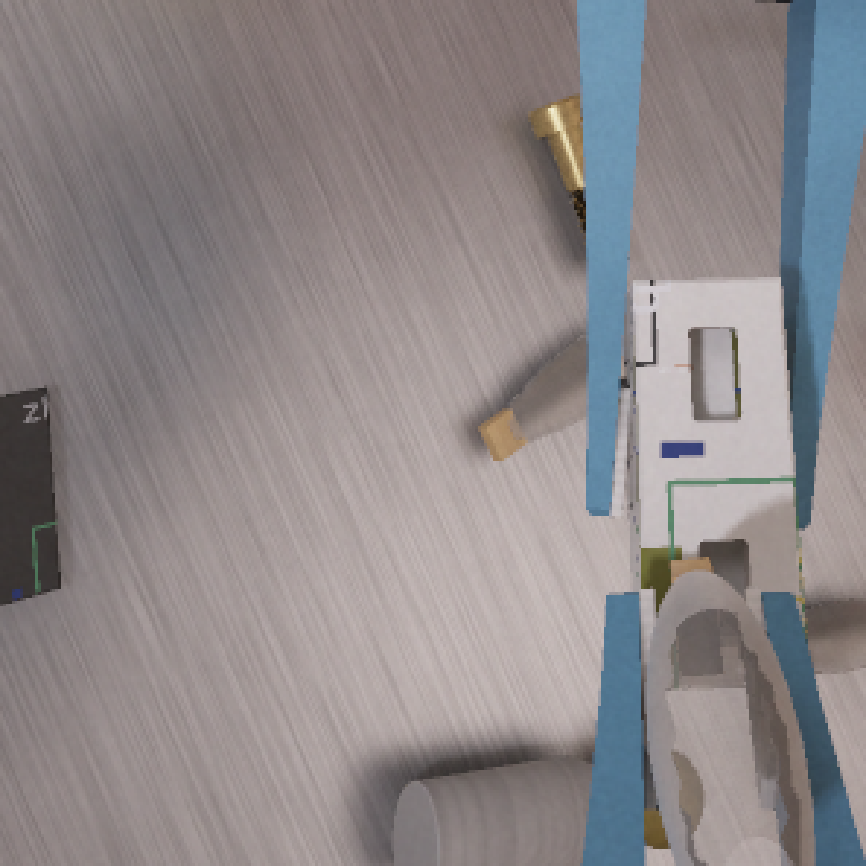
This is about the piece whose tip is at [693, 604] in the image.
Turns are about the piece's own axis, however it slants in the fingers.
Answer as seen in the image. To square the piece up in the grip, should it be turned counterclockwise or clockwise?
clockwise
